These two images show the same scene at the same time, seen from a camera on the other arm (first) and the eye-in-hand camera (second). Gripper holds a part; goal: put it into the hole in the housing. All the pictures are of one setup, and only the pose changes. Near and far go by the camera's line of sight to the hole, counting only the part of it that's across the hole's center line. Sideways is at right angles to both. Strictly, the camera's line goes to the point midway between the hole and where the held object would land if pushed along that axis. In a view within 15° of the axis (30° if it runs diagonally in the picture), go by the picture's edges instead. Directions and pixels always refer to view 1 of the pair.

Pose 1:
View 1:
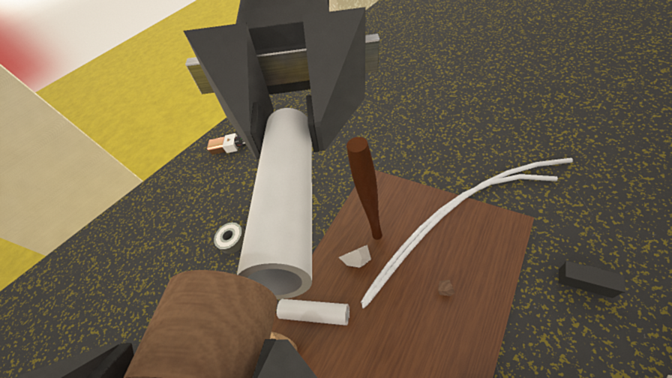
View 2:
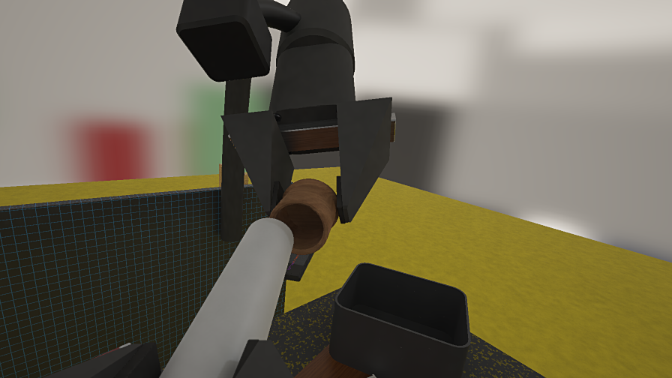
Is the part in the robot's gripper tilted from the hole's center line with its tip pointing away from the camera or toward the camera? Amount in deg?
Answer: 5° toward
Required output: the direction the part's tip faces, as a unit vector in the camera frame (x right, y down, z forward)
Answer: [0.06, 0.71, -0.71]

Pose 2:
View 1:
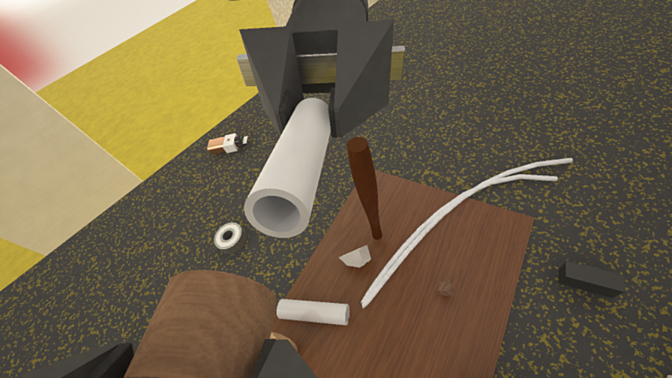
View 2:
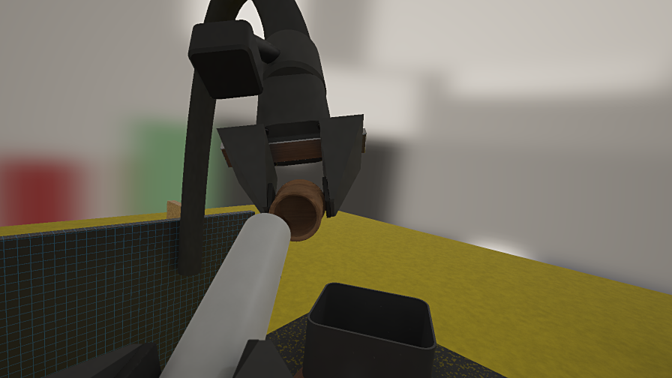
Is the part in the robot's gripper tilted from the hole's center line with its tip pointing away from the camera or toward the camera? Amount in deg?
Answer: 10° toward
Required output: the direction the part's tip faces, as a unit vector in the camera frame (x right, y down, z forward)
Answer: [-0.09, 0.60, -0.80]

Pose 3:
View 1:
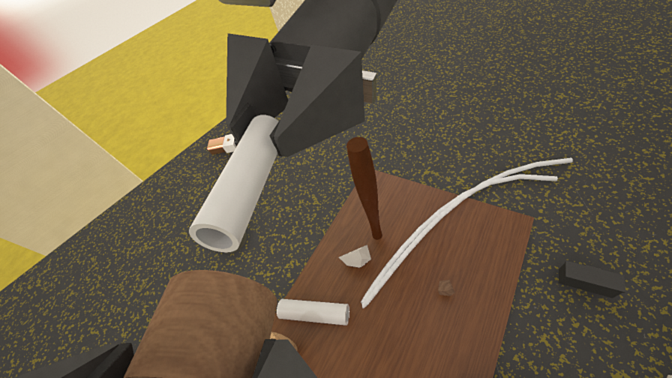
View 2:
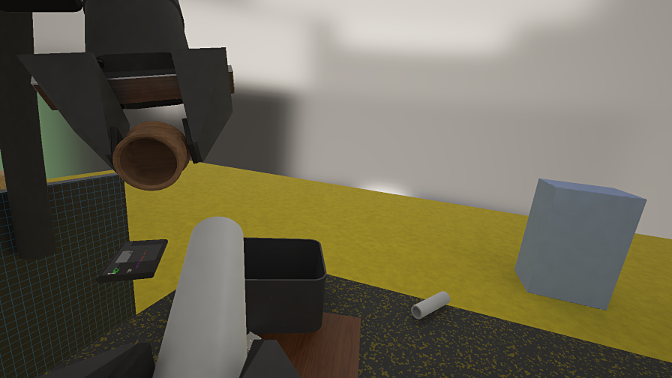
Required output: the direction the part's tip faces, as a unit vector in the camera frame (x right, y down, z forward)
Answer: [-0.13, 0.72, -0.68]
